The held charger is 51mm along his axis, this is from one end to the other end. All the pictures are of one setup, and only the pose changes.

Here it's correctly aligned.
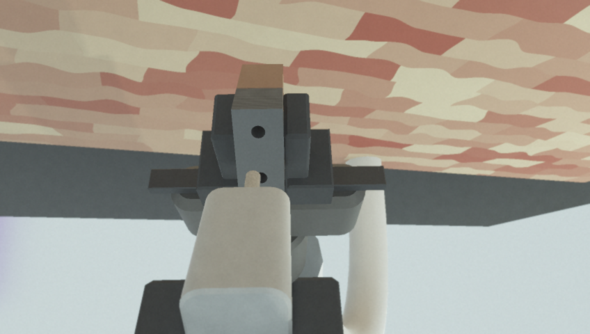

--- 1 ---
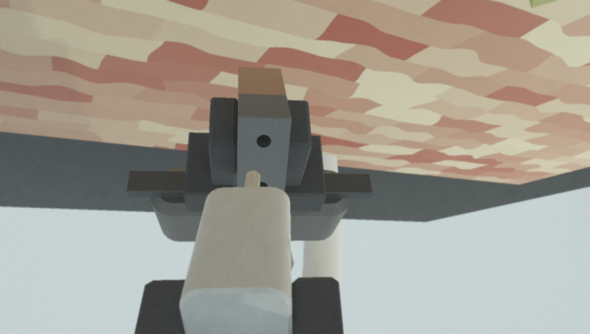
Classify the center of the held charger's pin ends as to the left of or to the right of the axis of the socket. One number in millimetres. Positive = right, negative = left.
-3

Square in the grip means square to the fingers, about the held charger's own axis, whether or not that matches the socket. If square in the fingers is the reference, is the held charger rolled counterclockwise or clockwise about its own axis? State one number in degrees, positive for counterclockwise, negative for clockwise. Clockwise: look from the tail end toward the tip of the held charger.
0

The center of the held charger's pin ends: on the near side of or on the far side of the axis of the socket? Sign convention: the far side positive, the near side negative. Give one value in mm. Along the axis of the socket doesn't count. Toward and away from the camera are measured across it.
-1

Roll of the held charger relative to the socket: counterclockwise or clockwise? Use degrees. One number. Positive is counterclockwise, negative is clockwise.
+5

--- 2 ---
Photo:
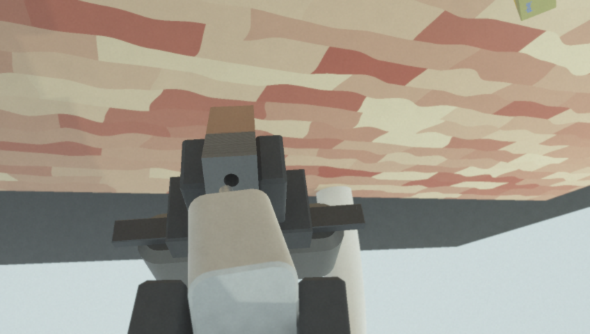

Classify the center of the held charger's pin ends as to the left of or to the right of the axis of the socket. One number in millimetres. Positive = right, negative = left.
-1

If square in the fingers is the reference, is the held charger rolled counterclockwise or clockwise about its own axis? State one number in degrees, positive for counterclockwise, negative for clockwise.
+1

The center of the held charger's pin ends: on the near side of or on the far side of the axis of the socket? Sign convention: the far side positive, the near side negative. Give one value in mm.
-2

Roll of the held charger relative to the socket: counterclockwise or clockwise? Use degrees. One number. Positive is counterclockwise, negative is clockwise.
0

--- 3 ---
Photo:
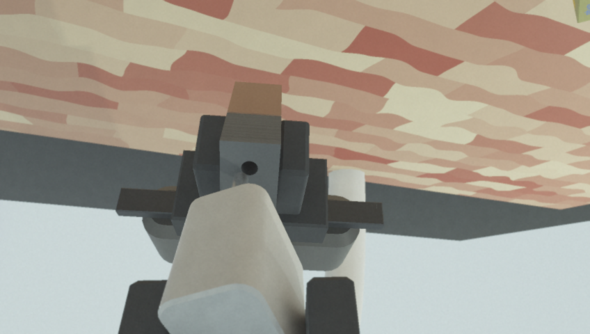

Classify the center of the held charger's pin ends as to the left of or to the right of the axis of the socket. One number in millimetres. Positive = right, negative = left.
+2

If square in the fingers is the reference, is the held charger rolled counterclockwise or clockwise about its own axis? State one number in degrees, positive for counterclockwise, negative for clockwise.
+19

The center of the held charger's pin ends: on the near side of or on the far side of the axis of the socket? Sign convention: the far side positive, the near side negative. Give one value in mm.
+2

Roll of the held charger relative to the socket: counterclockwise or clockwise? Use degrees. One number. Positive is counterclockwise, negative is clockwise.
+24

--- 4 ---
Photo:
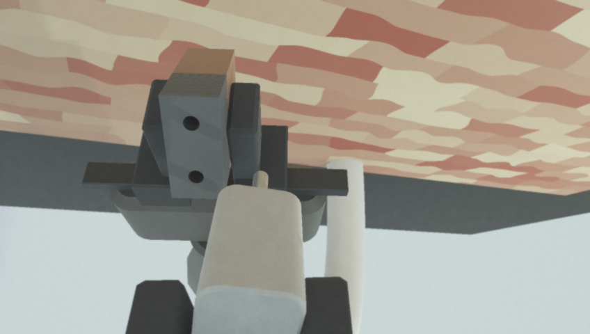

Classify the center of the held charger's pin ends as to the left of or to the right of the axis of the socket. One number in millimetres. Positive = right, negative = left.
+22

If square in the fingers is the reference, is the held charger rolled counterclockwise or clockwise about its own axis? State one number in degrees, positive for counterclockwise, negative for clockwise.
-11

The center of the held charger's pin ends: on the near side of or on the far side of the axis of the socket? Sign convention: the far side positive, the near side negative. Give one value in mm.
+7

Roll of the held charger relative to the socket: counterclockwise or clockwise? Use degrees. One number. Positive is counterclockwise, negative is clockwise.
-8

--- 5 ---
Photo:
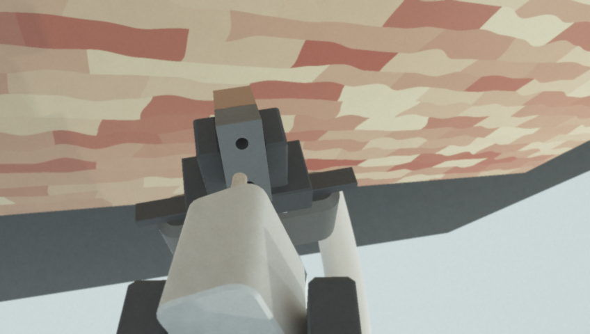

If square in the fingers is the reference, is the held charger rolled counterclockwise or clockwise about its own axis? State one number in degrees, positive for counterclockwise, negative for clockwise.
+21

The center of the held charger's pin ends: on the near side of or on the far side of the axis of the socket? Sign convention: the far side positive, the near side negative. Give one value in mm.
-7

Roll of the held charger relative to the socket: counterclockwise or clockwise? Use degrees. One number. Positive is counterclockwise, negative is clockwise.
+16

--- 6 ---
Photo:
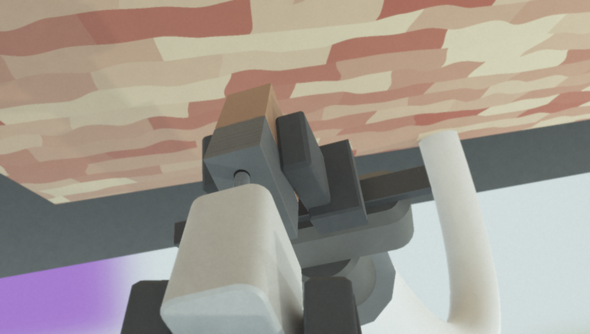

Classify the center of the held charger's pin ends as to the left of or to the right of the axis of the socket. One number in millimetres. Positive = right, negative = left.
0

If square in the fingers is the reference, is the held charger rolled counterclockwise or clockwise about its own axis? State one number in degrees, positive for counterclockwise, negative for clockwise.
+16

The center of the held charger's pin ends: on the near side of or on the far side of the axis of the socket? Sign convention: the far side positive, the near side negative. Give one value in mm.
0

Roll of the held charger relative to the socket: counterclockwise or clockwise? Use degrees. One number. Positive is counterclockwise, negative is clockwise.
-1

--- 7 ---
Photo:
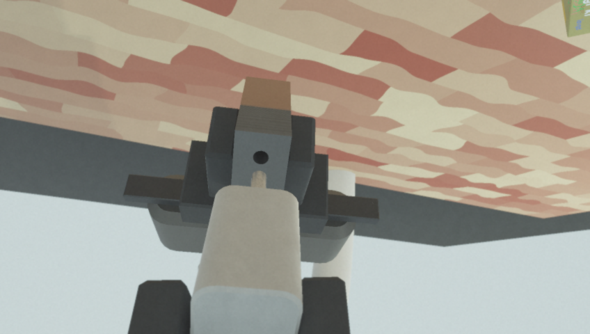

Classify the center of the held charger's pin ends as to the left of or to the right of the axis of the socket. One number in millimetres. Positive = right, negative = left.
0

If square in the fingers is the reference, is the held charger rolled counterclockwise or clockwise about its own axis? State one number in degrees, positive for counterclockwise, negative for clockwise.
-8

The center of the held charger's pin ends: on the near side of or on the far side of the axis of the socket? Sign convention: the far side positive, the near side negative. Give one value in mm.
0

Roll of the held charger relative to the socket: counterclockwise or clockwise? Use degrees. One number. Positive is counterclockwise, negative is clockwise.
0
